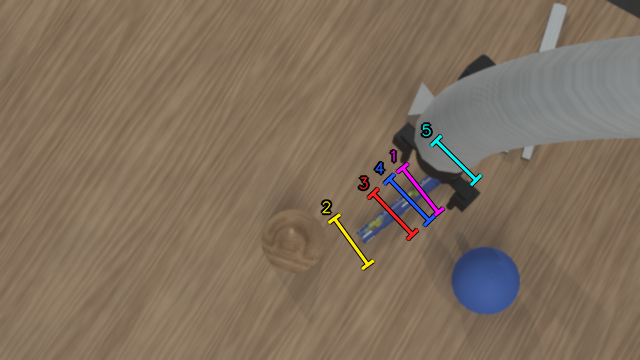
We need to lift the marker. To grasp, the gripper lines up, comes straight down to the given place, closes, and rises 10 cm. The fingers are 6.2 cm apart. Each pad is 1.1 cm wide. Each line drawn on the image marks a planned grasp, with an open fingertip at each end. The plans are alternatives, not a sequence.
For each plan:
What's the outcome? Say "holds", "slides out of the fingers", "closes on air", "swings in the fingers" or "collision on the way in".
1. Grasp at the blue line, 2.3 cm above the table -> closes on air
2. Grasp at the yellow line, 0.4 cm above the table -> closes on air
